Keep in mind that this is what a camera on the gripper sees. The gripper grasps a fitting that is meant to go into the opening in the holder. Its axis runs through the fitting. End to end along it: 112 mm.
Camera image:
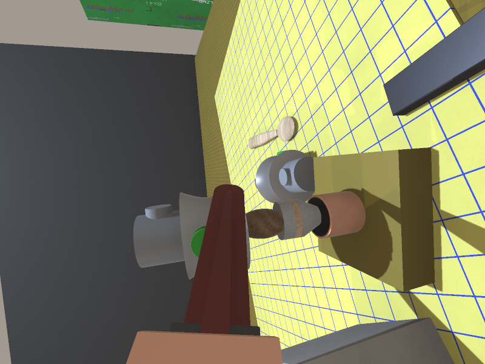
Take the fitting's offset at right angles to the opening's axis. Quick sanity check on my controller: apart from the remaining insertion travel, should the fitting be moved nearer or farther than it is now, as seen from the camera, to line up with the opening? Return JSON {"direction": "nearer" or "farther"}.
{"direction": "farther"}
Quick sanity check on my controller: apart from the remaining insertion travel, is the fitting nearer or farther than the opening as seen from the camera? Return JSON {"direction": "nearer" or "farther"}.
{"direction": "nearer"}
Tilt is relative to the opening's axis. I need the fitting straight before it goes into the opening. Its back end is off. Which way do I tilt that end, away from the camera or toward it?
Toward the camera.
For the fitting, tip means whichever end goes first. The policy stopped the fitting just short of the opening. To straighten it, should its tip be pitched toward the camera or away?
Its tip should be pitched away from the camera.
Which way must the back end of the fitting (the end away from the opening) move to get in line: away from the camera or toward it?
Toward it
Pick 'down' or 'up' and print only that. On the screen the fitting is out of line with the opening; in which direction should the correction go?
down
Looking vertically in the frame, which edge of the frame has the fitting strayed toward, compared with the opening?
The top edge
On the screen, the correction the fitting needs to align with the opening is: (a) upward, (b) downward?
(b) downward
